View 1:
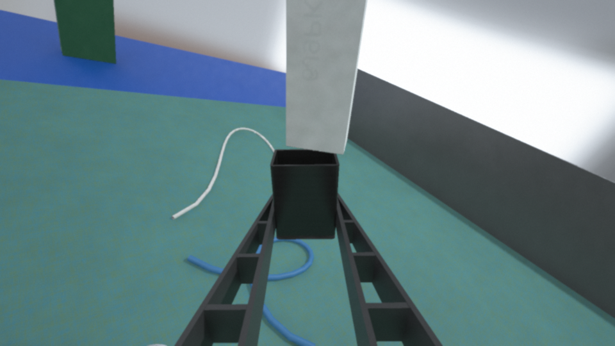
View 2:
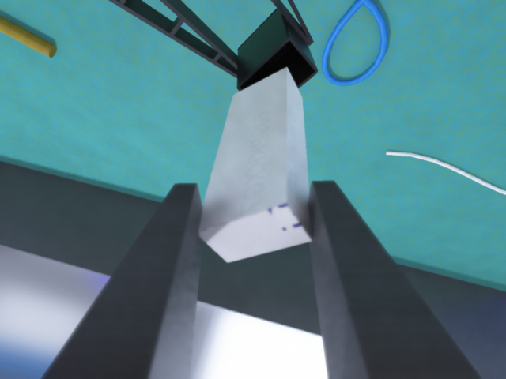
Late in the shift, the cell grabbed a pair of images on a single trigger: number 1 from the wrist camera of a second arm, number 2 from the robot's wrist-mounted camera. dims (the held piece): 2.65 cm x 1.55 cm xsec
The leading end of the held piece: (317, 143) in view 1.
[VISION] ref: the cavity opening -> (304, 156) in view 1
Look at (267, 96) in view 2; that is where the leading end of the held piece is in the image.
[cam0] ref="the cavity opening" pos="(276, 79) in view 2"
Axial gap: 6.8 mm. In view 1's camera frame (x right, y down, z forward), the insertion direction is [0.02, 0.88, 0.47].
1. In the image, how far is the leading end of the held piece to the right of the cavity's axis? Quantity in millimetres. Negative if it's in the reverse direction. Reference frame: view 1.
6
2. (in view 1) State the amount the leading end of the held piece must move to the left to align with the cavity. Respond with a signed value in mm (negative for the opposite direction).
6
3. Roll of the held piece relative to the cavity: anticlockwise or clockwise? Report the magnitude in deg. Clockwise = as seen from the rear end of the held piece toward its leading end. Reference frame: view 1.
Clockwise, 14°
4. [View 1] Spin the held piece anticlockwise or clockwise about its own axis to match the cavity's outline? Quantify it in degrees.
Anticlockwise, 14°
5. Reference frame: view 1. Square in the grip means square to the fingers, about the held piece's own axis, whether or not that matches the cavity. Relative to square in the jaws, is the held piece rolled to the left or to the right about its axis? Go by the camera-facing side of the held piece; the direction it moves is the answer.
Right
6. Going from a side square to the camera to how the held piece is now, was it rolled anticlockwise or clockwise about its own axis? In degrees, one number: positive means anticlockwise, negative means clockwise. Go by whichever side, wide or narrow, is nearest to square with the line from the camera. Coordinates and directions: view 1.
-9
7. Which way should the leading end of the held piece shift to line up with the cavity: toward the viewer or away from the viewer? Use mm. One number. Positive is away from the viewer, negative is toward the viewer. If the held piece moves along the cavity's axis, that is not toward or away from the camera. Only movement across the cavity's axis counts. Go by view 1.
0
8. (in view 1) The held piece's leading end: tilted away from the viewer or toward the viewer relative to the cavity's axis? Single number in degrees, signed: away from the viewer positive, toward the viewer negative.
6
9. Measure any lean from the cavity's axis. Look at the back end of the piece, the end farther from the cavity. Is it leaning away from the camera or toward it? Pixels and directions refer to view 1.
Toward it
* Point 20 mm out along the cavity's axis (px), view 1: (304, 115)
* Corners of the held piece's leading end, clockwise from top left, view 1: (295, 133), (346, 140), (343, 154), (285, 146)
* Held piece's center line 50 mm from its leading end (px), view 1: (327, 18)
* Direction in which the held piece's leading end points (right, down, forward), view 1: [-0.04, 0.83, 0.56]
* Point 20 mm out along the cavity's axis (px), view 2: (280, 102)
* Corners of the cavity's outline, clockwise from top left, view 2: (239, 87), (289, 40), (315, 71), (266, 112)
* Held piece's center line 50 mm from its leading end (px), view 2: (260, 168)
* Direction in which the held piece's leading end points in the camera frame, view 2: [0.08, -0.69, 0.72]
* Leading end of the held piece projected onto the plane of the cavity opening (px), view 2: (266, 88)
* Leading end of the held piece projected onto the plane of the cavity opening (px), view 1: (317, 156)
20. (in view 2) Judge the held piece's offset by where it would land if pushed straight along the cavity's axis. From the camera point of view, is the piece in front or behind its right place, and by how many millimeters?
Behind, 3 mm
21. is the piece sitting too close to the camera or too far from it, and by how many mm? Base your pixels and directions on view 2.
too far from the camera, 3 mm
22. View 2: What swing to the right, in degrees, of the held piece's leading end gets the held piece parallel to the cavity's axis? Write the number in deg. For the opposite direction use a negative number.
-6
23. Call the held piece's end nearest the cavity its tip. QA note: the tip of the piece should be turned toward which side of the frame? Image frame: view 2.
Left
